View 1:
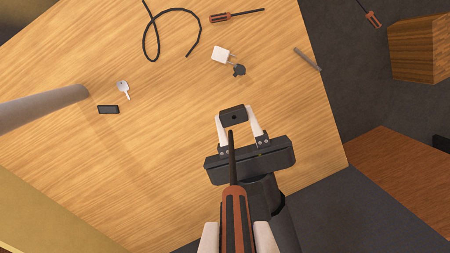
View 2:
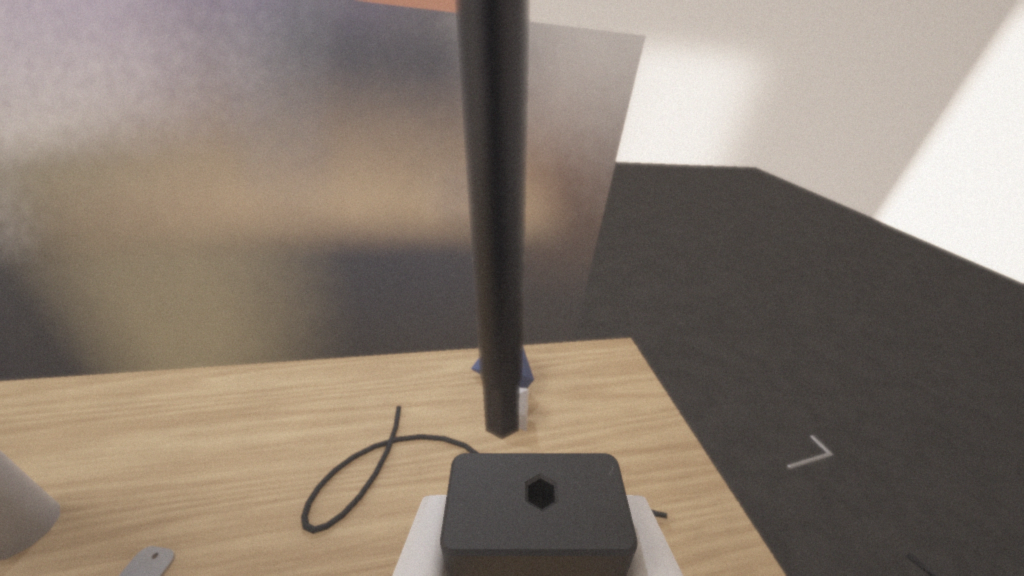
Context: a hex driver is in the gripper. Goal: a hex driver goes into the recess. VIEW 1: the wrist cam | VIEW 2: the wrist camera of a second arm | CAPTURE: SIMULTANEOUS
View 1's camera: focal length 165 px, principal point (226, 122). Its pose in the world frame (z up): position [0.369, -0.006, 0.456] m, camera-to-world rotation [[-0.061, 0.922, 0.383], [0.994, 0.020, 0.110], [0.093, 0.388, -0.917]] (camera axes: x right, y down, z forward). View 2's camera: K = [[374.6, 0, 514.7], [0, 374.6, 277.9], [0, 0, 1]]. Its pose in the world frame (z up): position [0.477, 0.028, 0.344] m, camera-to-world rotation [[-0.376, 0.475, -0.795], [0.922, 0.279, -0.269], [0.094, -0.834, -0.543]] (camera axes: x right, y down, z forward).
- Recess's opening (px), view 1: (234, 117)
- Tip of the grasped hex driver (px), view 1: (230, 131)
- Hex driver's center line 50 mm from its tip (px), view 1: (232, 160)
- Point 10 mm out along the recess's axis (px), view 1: (234, 120)
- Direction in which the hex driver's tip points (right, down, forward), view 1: [0.00, -0.41, 0.91]
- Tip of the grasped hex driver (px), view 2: (502, 424)
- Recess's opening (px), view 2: (541, 491)
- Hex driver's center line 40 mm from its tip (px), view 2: (495, 120)
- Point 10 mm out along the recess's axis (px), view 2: (543, 460)
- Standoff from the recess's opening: 2.5 cm
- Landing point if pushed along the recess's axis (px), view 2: (505, 513)
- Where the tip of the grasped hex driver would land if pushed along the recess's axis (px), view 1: (229, 121)
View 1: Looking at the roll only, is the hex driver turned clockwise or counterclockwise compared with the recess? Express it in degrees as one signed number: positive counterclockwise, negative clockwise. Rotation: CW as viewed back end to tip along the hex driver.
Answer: 0
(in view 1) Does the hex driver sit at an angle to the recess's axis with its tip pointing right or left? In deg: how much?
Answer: 0 degrees
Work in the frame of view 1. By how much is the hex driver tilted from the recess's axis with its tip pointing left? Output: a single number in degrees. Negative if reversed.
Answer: 0
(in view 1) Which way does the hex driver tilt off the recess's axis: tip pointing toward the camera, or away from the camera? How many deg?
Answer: 0 degrees
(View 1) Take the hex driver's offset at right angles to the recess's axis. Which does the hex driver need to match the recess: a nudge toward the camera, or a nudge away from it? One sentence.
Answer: It needs a nudge toward the camera.
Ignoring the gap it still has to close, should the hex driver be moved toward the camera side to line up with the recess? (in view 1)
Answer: Yes
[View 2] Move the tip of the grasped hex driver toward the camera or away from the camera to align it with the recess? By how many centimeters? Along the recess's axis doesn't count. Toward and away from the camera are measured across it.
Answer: Away, 0.4 cm
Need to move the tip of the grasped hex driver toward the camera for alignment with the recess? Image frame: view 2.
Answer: No
